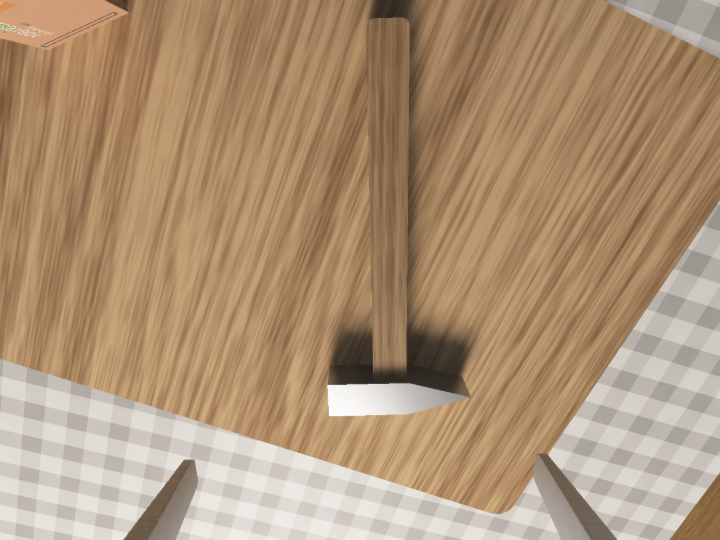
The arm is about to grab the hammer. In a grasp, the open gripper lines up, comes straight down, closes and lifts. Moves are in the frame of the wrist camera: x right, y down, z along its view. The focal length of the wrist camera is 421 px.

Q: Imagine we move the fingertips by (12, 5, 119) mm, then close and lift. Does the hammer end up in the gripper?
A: Yes

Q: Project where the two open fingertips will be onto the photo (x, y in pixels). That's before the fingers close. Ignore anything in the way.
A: (294, 384) and (472, 381)

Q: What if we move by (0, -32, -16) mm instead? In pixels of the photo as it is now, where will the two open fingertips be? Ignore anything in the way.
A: (174, 381) and (558, 374)

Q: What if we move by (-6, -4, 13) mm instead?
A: (194, 441) and (502, 436)
